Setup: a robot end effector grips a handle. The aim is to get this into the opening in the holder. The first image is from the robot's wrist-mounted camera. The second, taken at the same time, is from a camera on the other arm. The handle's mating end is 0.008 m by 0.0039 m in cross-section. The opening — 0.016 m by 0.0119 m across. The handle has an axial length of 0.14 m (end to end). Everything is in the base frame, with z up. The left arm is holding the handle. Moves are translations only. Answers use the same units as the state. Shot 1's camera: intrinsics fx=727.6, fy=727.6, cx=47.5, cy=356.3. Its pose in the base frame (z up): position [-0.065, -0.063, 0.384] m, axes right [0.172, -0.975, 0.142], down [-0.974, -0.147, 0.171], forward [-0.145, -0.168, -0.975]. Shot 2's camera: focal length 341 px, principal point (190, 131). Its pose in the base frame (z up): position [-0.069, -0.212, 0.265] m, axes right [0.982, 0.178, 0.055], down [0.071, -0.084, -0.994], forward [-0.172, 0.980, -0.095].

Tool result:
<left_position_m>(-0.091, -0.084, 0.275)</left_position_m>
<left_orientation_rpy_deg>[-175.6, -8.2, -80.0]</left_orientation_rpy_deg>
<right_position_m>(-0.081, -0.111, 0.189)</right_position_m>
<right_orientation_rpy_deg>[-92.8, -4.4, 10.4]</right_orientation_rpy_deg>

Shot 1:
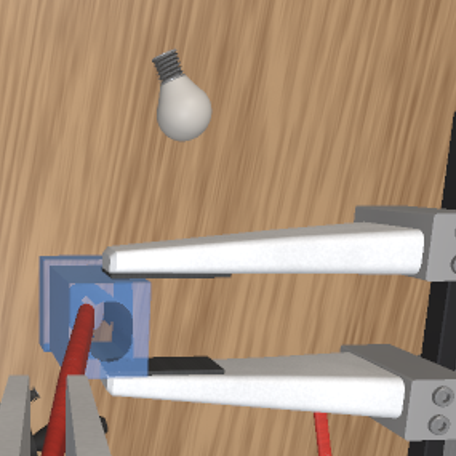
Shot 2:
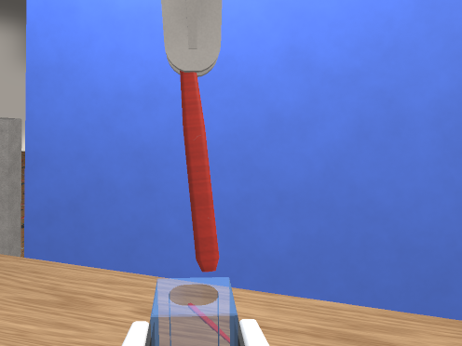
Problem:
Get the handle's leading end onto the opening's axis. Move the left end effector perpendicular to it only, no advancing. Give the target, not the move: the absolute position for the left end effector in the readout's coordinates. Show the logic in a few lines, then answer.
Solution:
Now at (-0.091, -0.084, 0.275)
Move by (-0.004, -0.008, 0.000)
x: -0.091 - 0.004 = -0.095
y: -0.084 - 0.008 = -0.092
z: 0.275 + 0.000 = 0.275
So: (-0.095, -0.092, 0.275)

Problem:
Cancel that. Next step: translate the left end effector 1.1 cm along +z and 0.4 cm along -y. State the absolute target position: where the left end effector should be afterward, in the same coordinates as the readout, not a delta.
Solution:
(-0.091, -0.088, 0.286)
